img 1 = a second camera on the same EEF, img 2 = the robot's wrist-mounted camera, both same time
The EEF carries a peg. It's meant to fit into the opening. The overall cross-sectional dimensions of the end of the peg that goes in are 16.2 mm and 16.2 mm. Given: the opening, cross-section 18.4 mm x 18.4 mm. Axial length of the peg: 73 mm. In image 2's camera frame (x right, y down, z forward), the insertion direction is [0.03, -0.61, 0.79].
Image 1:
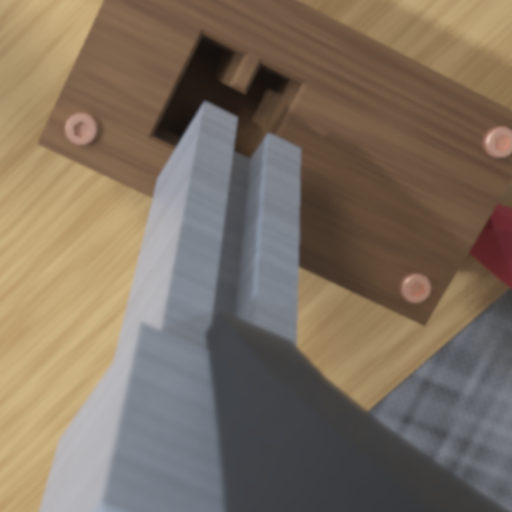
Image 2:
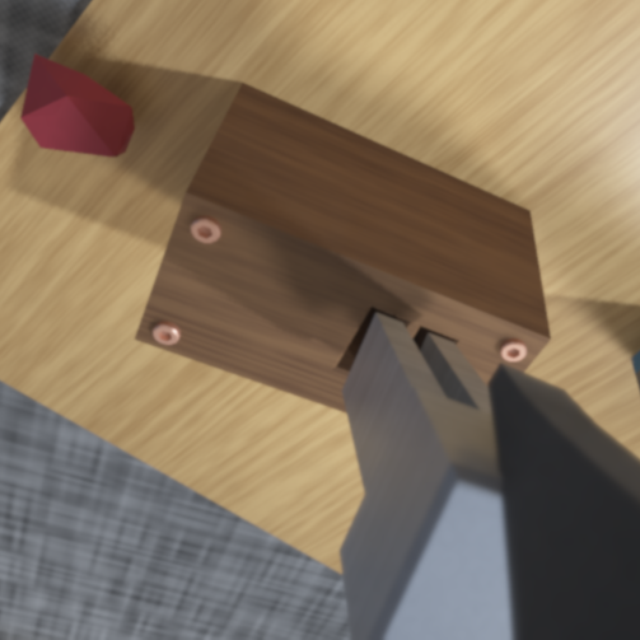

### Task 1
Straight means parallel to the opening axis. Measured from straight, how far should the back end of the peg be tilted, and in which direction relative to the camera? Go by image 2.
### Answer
26°, away from the camera
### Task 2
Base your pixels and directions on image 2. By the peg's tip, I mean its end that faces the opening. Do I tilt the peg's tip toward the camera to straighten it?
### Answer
Yes.
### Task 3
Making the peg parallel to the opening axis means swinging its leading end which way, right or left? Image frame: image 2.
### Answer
Right
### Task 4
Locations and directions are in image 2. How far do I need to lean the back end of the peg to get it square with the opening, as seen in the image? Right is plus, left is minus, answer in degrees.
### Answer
-10°
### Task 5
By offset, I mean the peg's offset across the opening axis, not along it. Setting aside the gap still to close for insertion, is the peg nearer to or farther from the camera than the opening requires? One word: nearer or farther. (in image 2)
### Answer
nearer
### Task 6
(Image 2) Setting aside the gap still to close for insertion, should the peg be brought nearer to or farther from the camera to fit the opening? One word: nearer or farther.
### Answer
farther
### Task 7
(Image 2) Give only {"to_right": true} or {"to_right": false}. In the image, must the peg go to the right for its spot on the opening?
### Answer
{"to_right": false}
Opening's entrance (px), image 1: (227, 110)
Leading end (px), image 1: (227, 160)
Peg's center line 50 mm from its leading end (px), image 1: (192, 416)
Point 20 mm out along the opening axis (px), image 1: (249, 125)
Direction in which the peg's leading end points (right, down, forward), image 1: [0.17, -0.61, 0.77]
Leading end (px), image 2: (397, 365)
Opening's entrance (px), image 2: (394, 355)
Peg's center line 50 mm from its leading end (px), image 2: (457, 492)
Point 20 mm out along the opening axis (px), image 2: (388, 430)
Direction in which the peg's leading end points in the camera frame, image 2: [-0.17, -0.21, 0.96]
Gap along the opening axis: 9.7 mm
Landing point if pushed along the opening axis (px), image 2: (400, 330)
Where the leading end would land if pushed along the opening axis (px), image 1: (218, 151)
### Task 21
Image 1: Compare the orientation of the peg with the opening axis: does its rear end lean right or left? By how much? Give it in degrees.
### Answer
Left, 12 degrees
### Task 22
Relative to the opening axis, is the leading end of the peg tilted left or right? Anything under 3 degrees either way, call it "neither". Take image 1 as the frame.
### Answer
Right
